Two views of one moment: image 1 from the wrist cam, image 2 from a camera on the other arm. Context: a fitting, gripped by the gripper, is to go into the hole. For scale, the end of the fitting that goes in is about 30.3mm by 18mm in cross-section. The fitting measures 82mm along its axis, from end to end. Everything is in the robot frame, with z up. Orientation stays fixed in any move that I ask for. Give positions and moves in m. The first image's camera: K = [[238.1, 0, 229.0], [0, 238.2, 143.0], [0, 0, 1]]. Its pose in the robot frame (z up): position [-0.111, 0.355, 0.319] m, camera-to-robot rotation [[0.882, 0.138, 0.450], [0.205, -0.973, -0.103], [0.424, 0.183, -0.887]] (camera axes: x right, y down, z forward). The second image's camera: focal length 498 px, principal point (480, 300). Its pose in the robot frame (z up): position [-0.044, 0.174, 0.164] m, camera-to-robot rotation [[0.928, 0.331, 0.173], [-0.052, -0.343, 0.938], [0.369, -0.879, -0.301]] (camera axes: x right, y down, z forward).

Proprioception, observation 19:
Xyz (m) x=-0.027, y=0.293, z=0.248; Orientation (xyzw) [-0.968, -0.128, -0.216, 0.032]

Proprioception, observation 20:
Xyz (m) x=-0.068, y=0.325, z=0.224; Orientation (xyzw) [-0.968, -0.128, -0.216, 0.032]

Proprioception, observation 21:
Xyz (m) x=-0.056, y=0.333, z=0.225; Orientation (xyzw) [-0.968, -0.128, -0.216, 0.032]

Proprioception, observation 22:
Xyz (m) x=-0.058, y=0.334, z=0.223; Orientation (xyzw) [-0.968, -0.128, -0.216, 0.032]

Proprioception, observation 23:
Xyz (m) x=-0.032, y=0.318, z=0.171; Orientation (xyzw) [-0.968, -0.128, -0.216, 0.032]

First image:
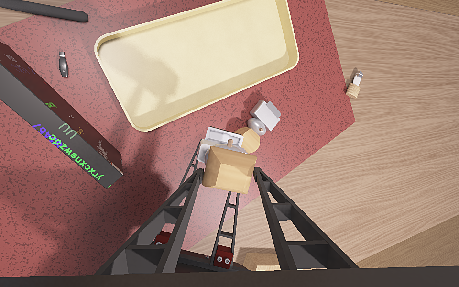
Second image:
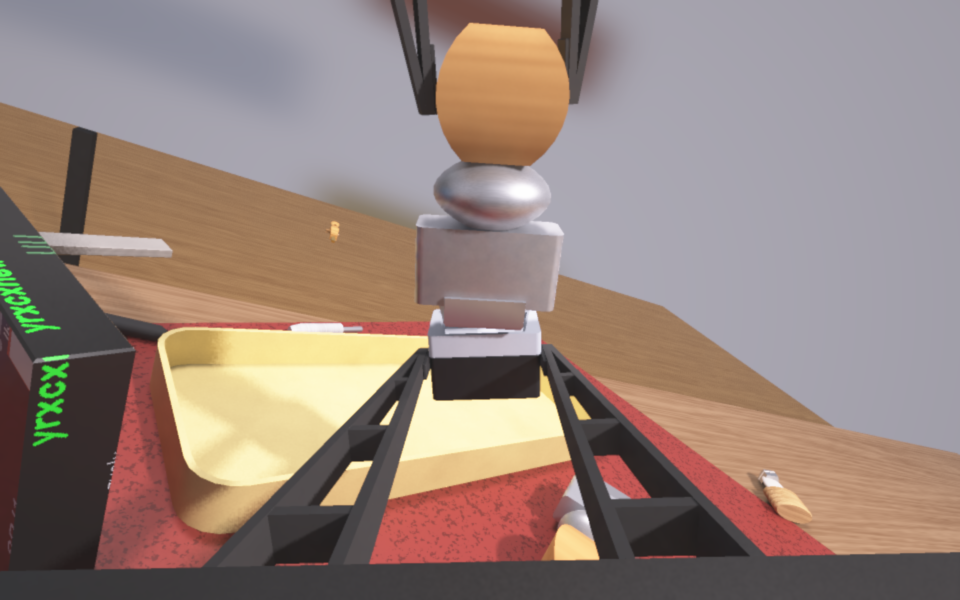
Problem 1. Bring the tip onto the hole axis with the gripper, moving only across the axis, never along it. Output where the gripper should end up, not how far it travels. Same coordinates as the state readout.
x=-0.031, y=0.325, z=0.171
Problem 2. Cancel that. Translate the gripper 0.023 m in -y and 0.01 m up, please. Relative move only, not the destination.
x=0.000, y=-0.023, z=0.010
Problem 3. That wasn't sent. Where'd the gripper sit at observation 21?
x=-0.056, y=0.333, z=0.225
